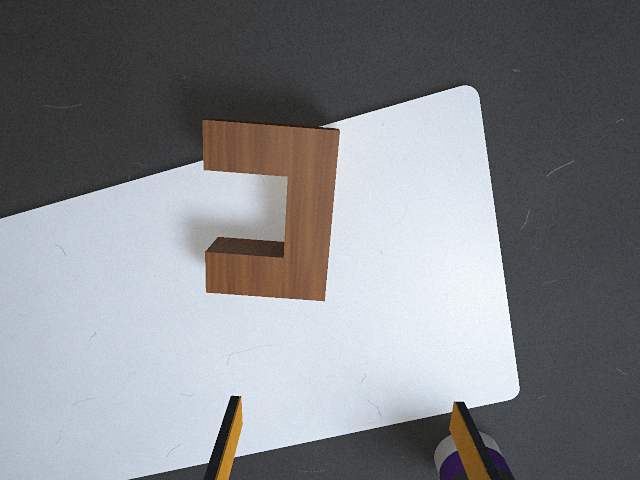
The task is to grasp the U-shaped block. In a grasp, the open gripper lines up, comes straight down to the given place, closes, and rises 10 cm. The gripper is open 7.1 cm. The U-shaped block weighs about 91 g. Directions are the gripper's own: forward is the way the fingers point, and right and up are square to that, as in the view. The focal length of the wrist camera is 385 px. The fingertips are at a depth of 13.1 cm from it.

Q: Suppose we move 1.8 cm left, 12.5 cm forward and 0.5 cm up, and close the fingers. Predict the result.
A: A finger hits the U-shaped block on the way in.

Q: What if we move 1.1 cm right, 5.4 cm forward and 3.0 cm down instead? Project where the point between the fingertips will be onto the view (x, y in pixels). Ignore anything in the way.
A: (359, 381)

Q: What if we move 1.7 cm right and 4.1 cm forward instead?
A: (379, 344)

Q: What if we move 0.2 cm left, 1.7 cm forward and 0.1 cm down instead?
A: (338, 382)

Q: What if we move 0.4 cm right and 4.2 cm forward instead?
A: (350, 342)

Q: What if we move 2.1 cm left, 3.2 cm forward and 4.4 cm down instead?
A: (293, 437)

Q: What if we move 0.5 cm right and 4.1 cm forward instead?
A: (352, 344)

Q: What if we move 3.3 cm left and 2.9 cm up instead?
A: (247, 335)
